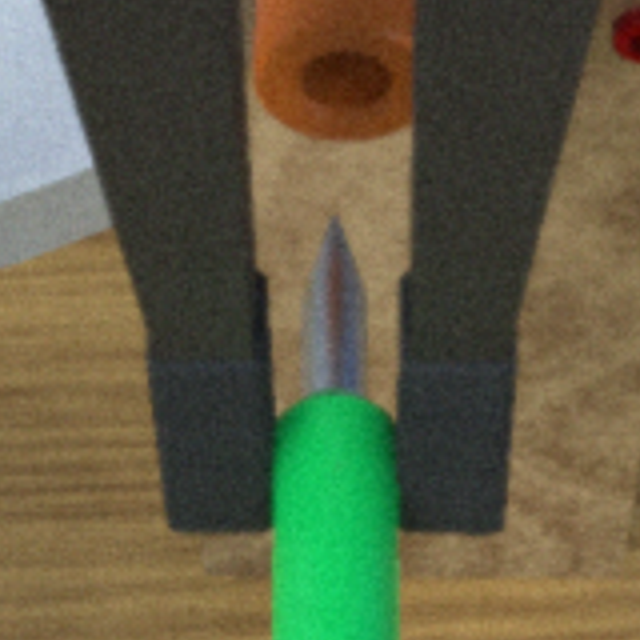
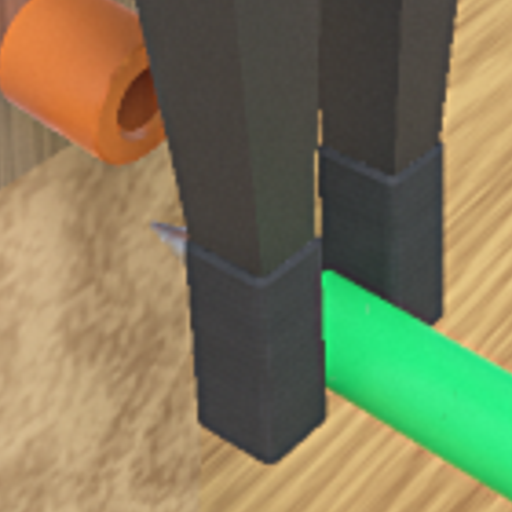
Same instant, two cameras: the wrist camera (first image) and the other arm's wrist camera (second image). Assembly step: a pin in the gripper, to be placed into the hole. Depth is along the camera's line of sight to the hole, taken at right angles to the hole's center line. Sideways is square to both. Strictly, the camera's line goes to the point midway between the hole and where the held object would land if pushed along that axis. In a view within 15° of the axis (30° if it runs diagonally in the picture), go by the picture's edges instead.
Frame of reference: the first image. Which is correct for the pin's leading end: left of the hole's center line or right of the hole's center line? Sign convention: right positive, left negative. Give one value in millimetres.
-0.7
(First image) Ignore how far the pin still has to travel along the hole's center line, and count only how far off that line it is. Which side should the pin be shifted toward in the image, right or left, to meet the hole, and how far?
Right, 0.7 mm
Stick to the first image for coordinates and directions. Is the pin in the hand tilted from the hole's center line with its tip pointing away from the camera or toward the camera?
Away
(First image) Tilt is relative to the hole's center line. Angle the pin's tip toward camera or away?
toward
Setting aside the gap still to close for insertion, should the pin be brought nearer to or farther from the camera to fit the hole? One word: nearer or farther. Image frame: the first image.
nearer
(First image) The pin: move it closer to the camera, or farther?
Closer
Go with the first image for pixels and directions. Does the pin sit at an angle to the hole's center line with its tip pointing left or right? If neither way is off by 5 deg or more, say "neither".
neither
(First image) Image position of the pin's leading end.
[334, 218]
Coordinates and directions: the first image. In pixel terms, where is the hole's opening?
[345, 87]
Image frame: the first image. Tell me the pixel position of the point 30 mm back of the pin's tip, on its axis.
[335, 536]
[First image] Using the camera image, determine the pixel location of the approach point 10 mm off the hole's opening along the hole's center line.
[344, 196]
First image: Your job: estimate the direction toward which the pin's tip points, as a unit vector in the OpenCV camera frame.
[-0.01, -0.91, 0.41]
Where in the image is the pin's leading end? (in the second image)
[152, 224]
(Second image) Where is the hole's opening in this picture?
[146, 102]
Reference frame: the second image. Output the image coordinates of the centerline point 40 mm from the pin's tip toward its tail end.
[483, 419]
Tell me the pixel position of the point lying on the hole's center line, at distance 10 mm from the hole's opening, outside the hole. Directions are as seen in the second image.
[222, 147]
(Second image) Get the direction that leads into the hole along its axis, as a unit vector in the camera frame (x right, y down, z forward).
[-0.75, -0.38, 0.54]
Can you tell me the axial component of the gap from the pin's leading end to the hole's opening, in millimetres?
2.1 mm
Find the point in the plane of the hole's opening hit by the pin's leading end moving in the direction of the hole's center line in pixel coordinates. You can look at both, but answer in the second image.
[138, 215]
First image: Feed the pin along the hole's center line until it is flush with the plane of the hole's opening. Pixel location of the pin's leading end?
[334, 197]
